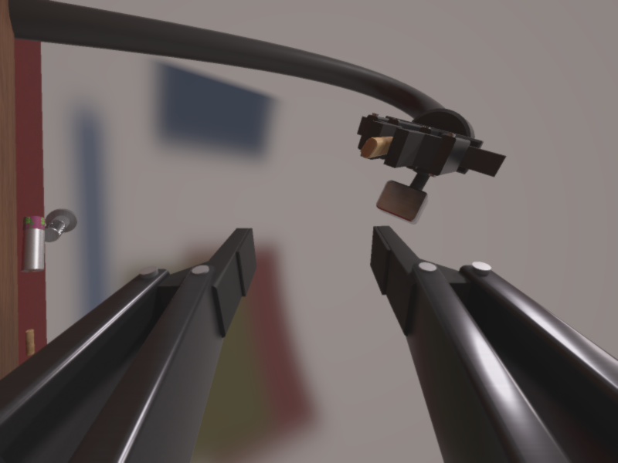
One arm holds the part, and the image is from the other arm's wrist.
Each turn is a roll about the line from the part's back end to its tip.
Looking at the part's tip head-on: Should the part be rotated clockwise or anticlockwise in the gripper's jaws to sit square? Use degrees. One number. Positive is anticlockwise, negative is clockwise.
17
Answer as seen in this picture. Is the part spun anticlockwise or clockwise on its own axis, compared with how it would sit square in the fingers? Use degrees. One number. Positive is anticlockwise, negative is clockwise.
-17
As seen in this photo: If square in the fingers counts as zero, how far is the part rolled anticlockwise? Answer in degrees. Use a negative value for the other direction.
-17
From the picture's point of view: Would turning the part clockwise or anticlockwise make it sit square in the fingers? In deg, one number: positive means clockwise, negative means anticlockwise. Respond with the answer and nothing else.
-17
